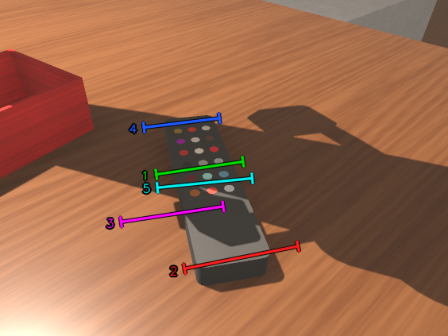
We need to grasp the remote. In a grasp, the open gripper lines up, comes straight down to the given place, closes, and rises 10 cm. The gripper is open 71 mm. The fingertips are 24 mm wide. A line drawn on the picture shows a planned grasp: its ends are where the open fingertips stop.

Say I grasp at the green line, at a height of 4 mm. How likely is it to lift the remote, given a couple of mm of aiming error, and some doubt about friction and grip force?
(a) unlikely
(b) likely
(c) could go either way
b
